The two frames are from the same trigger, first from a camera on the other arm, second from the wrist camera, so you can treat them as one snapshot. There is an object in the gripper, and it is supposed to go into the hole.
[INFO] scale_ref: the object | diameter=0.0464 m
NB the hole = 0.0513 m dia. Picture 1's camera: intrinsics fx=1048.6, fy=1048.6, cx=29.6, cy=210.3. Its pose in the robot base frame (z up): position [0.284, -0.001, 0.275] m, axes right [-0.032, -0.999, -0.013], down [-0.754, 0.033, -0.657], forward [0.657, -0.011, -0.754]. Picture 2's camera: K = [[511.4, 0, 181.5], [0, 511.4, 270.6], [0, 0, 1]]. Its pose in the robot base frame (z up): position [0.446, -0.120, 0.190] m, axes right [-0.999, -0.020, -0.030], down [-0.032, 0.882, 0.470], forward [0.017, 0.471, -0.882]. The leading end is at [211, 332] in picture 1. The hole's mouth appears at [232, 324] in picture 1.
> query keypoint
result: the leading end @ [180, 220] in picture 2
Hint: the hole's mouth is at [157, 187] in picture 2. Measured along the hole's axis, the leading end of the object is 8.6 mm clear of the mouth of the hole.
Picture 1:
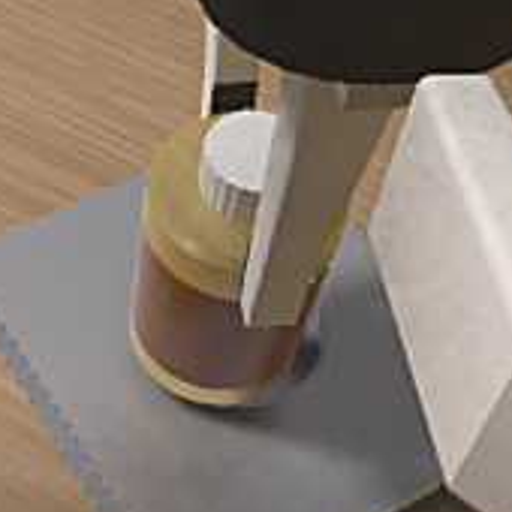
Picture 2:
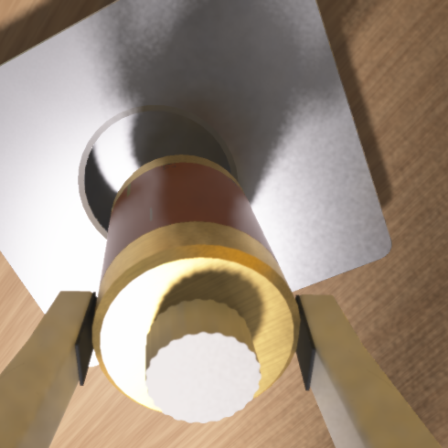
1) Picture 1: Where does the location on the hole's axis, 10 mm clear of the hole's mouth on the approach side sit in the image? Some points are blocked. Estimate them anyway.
[237, 304]
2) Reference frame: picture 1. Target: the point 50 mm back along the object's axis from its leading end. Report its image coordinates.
[237, 230]
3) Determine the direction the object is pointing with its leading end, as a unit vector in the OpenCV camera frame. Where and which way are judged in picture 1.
[0.02, 0.59, 0.81]
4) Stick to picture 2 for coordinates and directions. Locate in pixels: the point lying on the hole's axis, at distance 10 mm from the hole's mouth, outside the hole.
[155, 197]
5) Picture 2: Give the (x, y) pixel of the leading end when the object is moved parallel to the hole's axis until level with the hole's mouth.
[181, 211]
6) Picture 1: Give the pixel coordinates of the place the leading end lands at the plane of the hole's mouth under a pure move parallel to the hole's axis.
[208, 349]
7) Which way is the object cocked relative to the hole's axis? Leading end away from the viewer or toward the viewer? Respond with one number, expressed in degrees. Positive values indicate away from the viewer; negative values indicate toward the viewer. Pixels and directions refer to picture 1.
5.0
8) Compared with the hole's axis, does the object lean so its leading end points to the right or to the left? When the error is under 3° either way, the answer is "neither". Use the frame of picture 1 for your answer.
neither
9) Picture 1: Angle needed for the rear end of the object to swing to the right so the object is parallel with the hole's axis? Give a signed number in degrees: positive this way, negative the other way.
-1.2
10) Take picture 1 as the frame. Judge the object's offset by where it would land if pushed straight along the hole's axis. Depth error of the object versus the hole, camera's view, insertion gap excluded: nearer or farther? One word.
nearer
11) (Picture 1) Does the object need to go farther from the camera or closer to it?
Farther from the camera, by 10.5 mm.
